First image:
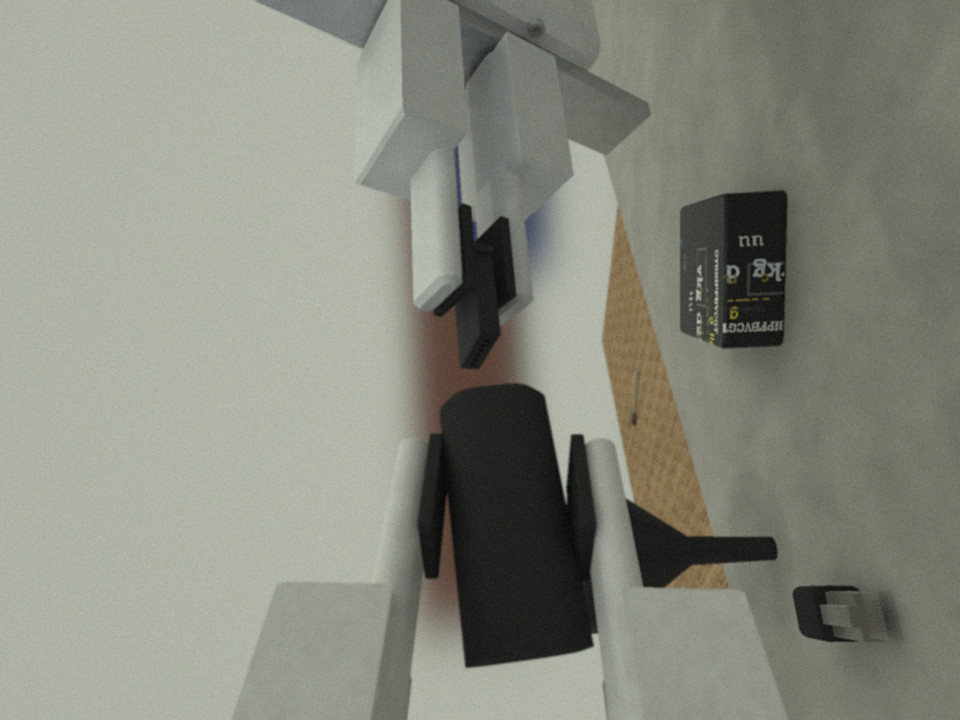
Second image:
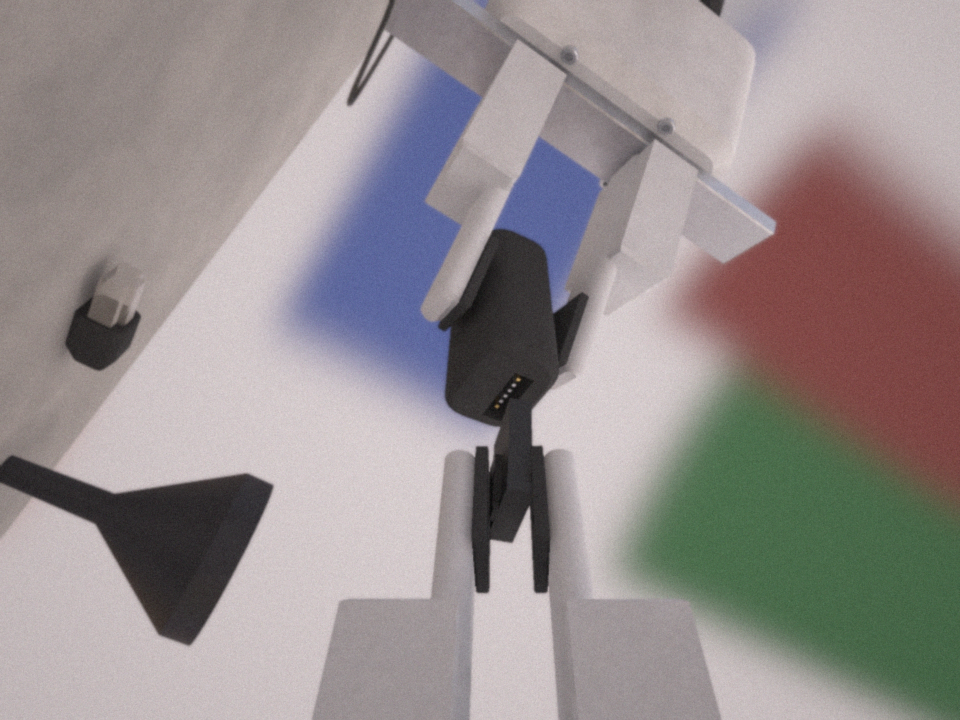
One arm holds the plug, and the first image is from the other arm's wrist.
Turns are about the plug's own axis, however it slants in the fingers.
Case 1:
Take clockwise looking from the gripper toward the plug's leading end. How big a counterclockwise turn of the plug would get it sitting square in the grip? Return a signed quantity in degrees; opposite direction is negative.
14
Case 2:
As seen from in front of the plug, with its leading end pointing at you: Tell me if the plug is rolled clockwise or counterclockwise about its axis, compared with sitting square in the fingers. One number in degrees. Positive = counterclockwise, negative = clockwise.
14
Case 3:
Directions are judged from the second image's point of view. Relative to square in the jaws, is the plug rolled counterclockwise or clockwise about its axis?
Clockwise
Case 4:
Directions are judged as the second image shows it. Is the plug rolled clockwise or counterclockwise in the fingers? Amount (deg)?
Clockwise, 14°
